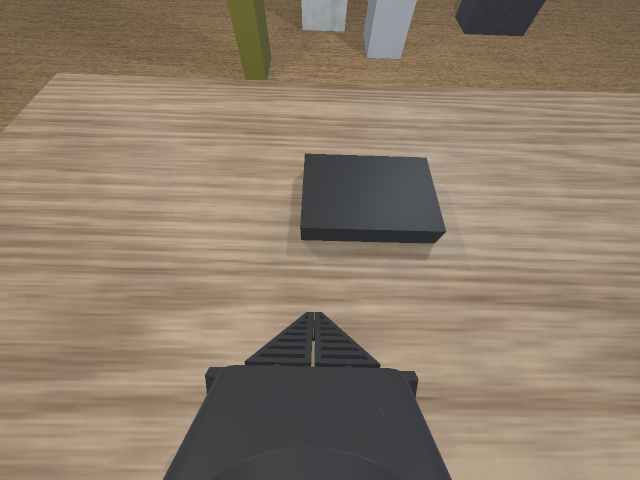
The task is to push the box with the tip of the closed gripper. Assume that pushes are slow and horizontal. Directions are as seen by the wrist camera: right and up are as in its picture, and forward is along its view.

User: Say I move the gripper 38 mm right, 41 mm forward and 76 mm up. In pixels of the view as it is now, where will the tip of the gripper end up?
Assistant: [357, 218]

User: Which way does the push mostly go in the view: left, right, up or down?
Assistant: up

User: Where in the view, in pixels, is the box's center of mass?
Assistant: [367, 196]

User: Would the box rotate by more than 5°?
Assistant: No
